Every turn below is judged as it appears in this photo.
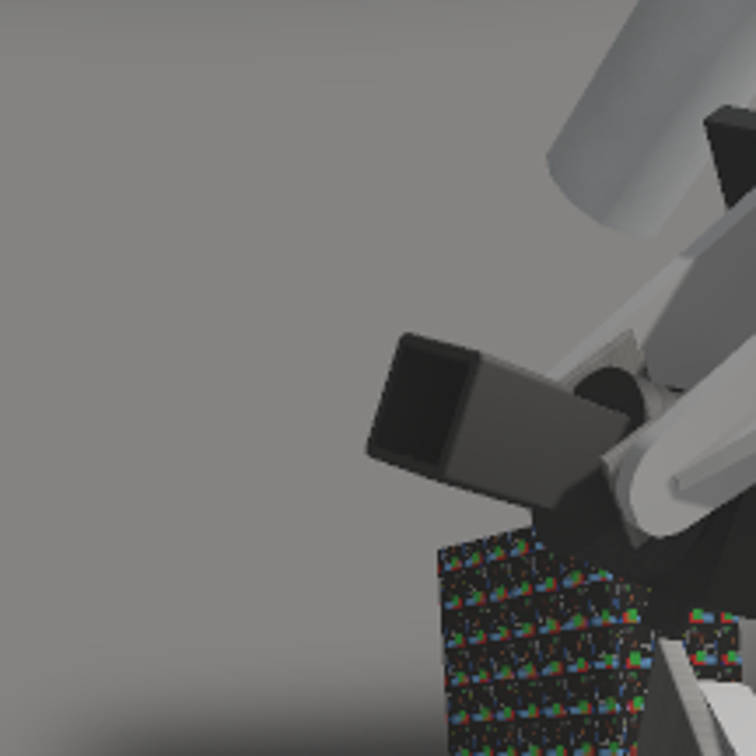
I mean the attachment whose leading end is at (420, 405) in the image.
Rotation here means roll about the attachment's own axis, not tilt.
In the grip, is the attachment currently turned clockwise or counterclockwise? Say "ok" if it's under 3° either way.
counterclockwise
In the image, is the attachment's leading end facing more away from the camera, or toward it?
toward
